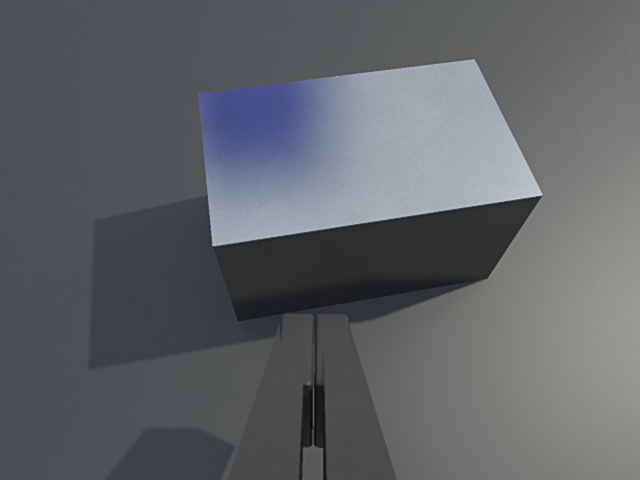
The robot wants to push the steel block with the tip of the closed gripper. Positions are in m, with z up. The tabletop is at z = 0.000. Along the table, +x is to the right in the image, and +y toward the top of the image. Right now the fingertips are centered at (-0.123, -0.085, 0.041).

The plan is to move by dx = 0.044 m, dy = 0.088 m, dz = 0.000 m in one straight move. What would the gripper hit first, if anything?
The steel block

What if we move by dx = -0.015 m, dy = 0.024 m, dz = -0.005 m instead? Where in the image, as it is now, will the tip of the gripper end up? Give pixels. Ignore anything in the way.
(258, 264)

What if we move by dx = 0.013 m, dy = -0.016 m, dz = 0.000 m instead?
(373, 412)
